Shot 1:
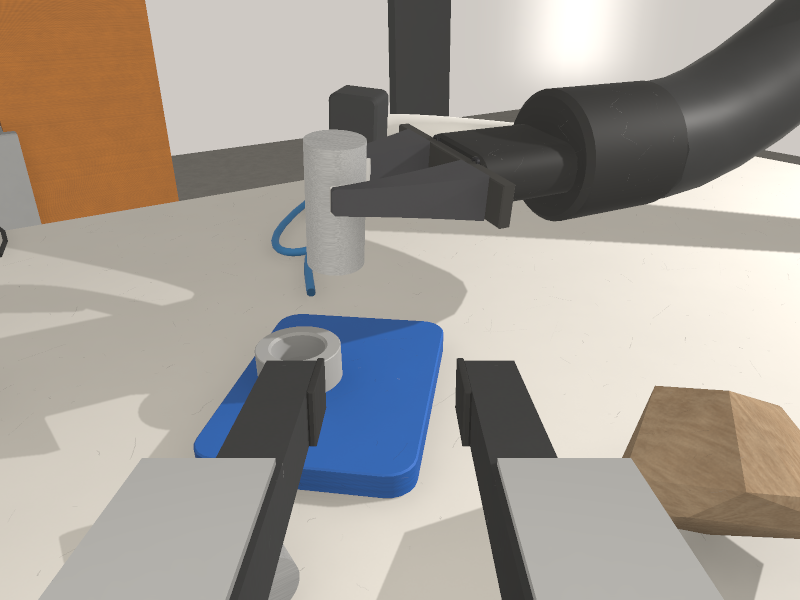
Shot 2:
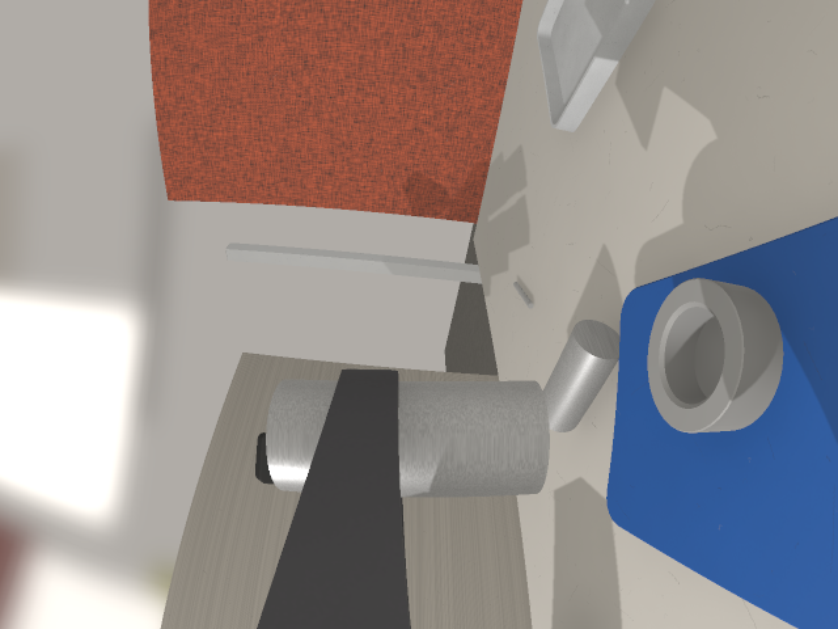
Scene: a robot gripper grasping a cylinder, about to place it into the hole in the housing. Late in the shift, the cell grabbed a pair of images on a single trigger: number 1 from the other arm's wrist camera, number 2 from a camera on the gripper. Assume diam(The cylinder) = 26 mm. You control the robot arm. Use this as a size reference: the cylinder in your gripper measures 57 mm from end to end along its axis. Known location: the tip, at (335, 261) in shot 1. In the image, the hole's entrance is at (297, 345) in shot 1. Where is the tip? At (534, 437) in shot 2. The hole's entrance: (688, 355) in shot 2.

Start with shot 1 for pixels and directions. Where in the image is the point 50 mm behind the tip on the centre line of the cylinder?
(335, 155)
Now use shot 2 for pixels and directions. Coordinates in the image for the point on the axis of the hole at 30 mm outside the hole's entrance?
(596, 348)
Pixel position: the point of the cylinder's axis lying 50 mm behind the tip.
(313, 436)
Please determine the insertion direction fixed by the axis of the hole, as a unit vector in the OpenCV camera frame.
[0.99, 0.09, 0.08]
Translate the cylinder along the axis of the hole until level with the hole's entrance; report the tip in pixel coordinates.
(686, 435)
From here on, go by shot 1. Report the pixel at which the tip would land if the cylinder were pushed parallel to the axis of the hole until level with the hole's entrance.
(341, 347)
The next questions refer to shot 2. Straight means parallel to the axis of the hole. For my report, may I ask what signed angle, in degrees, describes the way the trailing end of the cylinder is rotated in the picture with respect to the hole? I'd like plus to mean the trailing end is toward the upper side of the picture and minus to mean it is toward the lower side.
-4°
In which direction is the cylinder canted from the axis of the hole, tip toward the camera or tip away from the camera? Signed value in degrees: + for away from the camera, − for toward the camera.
-6
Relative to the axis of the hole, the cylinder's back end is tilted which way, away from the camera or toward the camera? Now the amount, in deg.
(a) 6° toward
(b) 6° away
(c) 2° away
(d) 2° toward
b
